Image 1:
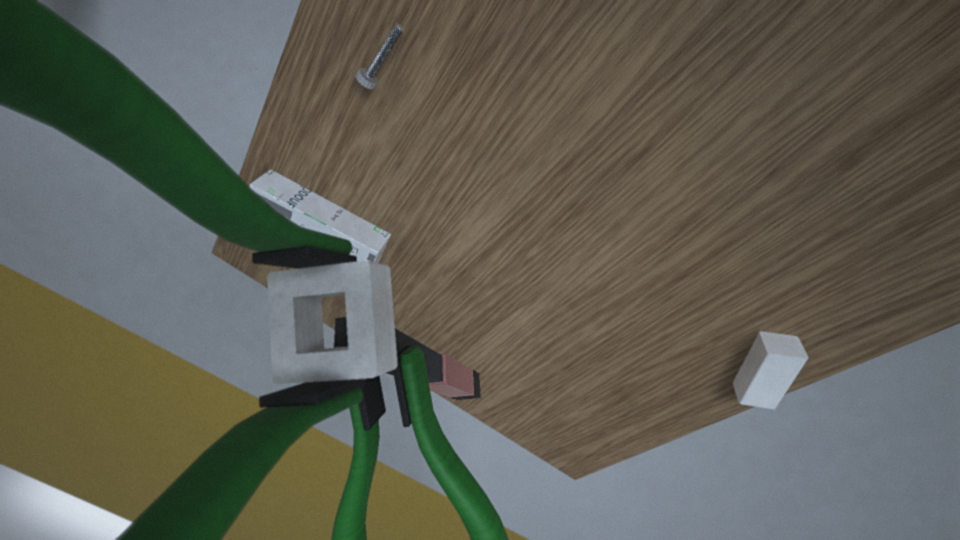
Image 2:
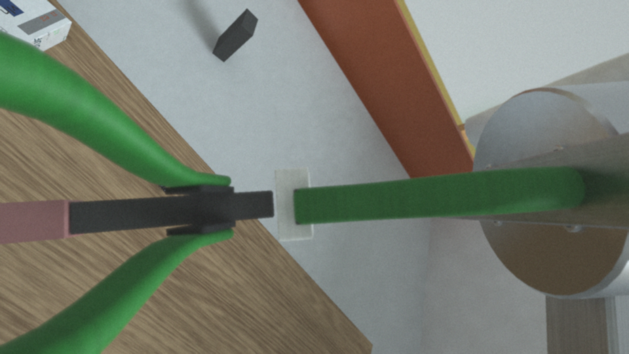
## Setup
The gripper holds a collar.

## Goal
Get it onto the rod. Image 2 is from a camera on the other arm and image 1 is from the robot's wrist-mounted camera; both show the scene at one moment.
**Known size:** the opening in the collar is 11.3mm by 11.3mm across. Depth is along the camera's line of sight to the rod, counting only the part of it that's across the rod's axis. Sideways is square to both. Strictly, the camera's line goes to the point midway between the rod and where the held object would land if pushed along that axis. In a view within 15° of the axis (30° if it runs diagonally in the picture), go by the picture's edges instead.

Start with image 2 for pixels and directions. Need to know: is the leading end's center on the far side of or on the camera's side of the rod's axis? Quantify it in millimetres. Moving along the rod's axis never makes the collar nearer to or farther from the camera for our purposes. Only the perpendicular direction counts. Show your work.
Image 2: leading end at (281, 205), rod at (272, 203)
Image 1: leading end at (346, 320), rod at (350, 333)
Let g be the gap along the axis, d the offset away from image 2's camera, and s the offset downward in image 2
s ≈ 0.8 mm
In image 2 it looks 3.1 mm out along the axis: 0.99 g - 0.14 d = 3.1
In image 1 it looks -2.2 mm across the axis (down is positive): -0.89 d - 0.46 s = -2.2
Solving: g = 3.4 mm, d = 2.1 mm
Final answer: 2.1 mm to the far side
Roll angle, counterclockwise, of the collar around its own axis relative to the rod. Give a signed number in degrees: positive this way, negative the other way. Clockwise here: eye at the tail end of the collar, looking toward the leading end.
-2
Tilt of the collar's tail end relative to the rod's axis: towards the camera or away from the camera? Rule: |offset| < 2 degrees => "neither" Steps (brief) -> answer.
Leading end at (281, 205)
10 mm back along its center line: (310, 203)
If it were straight, that would be at (309, 203)
The difference has a component of 2.2 px towards the camera
At about 0.75 px/mm, that's 2.2 / 0.75 = 2.9 mm
Its tail end leans asin(2.9 / 10) = 17° that way, so its leading end points away from the camera
Final answer: Towards
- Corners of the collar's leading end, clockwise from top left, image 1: (297, 275), (390, 264), (398, 369), (303, 375)
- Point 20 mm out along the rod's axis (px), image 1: (296, 309)
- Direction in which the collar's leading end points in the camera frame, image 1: [0.20, 0.07, 0.98]
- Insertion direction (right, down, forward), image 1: [0.23, 0.35, 0.91]
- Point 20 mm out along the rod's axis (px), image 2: (328, 199)
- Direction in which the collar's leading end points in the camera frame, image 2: [-1.00, 0.07, 0.01]
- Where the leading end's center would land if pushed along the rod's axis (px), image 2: (271, 206)
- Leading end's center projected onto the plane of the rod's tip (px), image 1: (353, 324)
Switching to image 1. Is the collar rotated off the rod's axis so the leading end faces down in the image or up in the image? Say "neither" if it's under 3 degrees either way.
Up
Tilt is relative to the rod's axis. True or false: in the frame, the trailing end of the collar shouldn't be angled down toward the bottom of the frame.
True
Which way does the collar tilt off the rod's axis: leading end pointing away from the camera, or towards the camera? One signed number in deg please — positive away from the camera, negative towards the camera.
9
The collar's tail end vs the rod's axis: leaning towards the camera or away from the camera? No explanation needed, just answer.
Towards
